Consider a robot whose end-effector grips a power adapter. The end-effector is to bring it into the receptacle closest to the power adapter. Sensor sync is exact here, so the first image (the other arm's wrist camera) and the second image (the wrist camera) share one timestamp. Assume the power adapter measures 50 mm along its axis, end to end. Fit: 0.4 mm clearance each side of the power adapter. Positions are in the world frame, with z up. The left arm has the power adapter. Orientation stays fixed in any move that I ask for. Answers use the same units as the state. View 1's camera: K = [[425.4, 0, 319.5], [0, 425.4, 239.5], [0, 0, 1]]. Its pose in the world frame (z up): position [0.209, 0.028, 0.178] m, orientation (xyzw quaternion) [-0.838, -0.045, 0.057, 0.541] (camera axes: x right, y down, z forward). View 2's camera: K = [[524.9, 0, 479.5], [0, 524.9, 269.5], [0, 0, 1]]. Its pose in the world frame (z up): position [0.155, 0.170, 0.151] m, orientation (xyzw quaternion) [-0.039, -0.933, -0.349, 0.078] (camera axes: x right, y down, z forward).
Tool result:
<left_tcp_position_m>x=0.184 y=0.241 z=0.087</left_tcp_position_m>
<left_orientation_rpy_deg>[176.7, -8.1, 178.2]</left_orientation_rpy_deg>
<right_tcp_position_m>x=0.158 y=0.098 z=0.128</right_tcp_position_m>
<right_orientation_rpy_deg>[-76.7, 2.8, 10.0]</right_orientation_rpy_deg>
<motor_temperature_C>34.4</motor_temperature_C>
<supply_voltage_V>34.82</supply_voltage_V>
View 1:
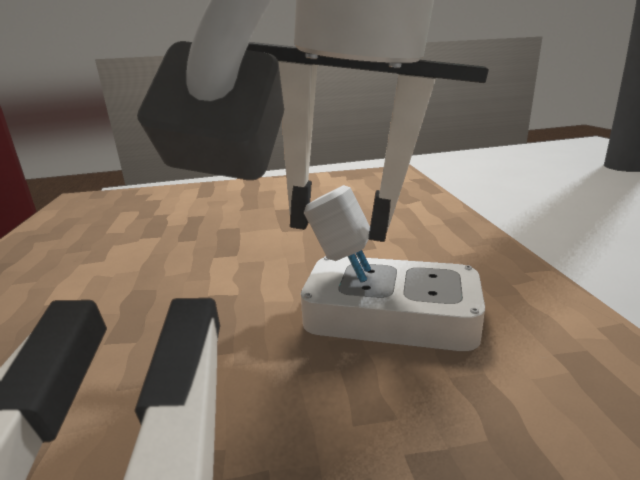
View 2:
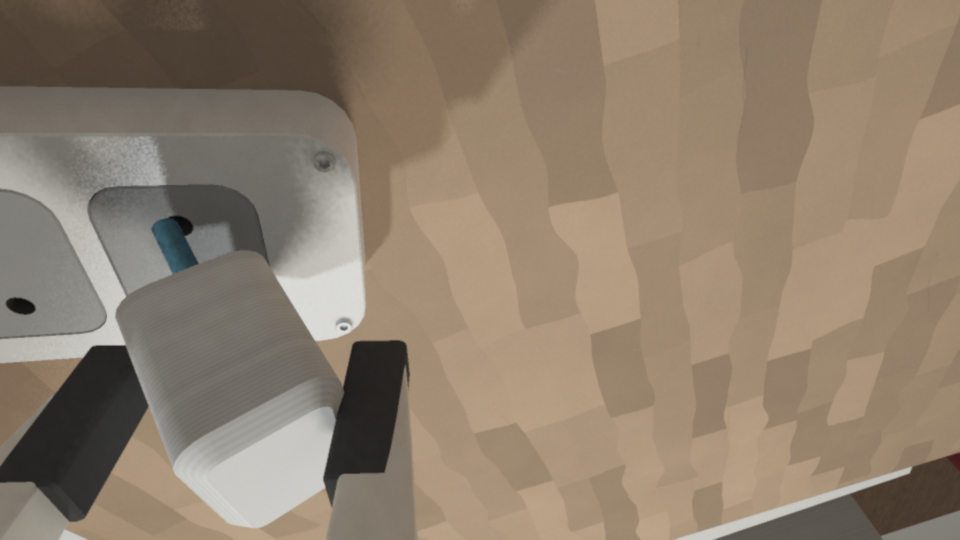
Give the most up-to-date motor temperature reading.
34.4 C

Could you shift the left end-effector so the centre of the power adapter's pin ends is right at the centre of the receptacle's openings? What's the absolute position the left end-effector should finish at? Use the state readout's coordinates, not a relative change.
x=0.185 y=0.246 z=0.082
